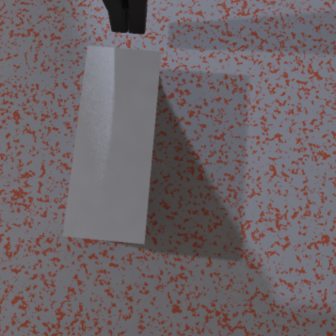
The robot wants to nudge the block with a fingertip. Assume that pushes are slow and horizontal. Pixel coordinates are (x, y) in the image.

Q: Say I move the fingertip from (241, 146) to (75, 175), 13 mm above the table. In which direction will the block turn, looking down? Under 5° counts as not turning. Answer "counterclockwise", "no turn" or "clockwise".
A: clockwise
